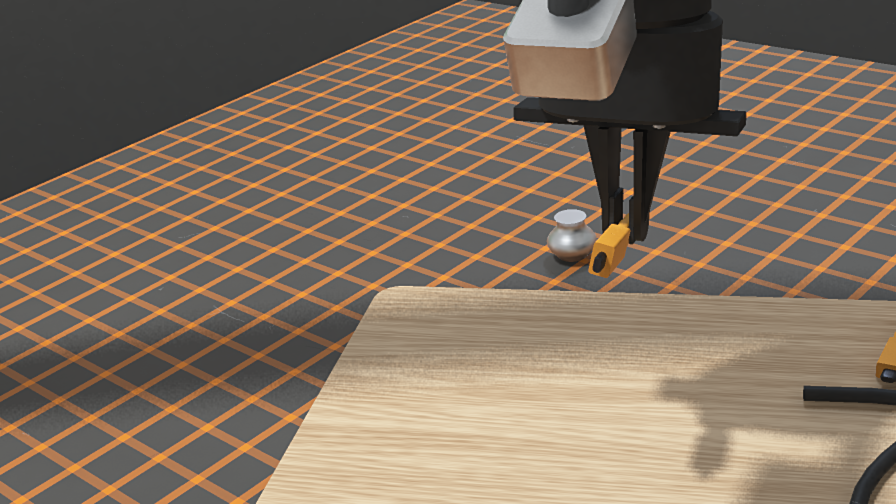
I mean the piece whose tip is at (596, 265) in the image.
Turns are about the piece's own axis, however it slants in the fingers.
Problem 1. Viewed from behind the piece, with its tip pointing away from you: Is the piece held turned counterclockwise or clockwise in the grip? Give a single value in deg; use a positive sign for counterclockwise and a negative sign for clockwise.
11

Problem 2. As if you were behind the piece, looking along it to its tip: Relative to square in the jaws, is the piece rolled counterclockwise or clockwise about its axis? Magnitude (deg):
Counterclockwise, 11°
